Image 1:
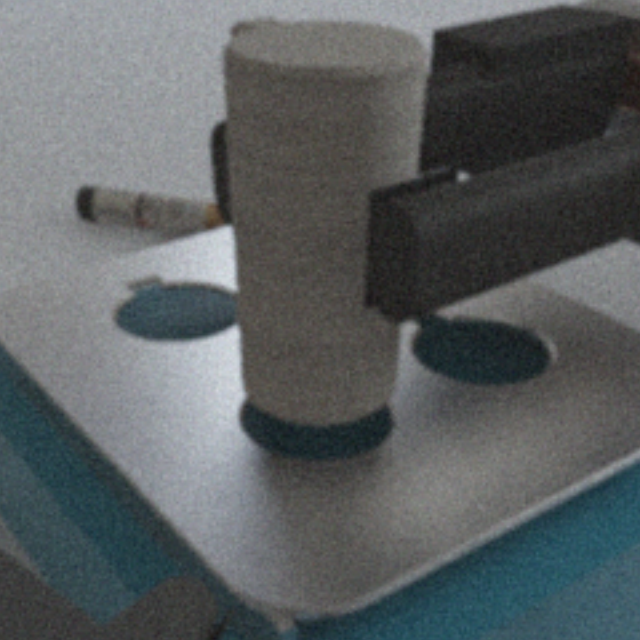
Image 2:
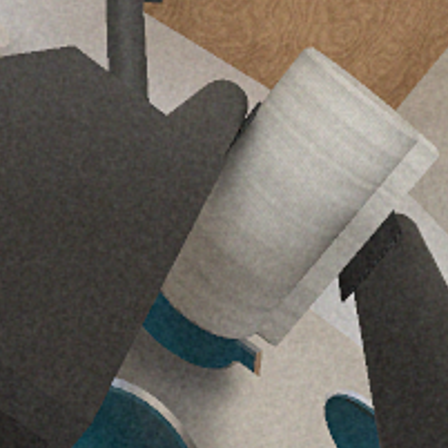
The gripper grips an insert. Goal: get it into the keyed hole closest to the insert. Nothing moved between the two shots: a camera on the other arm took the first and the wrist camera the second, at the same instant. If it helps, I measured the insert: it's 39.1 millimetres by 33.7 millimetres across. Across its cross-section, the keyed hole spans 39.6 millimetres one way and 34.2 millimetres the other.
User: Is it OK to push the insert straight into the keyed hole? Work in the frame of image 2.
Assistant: Yes. It's lined up and straight, so guide it straight in.
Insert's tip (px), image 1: [318, 384]
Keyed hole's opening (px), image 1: [317, 413]
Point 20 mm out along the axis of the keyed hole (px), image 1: [319, 329]
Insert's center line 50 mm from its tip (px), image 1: [323, 129]
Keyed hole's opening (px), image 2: [185, 308]
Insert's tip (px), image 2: [203, 287]
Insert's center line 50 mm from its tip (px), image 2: [330, 132]
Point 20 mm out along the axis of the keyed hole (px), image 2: [234, 249]
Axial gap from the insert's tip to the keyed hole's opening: 7 mm
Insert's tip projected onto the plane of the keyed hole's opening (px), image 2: [185, 309]
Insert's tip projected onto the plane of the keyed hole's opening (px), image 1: [318, 413]
